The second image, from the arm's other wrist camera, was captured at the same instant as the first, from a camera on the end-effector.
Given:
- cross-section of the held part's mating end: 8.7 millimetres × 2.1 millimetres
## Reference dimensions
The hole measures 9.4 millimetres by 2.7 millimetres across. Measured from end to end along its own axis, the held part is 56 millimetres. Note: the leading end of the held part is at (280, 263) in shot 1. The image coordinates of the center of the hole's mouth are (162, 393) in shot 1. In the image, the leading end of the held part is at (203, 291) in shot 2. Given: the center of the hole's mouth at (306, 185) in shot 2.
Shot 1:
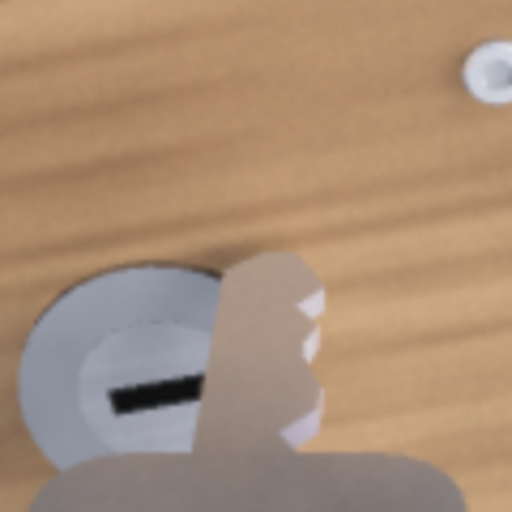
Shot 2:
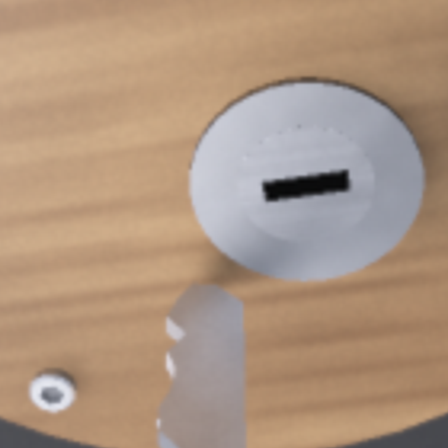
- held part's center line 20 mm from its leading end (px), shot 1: (264, 399)
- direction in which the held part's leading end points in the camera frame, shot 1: [0.00, -0.39, 0.92]
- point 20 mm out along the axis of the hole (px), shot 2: (318, 302)
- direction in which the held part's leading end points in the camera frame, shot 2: [0.05, -0.43, 0.90]
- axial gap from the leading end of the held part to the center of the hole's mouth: 1.2 mm
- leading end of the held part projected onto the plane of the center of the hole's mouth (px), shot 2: (204, 285)
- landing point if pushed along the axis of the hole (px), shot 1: (281, 256)
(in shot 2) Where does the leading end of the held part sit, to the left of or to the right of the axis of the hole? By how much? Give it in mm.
11.6 mm left
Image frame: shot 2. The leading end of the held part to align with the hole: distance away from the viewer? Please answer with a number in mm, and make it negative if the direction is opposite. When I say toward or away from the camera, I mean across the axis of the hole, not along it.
-12.9
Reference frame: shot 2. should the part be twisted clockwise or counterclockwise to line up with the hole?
counterclockwise
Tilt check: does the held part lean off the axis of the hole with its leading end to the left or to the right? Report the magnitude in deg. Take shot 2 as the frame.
0°
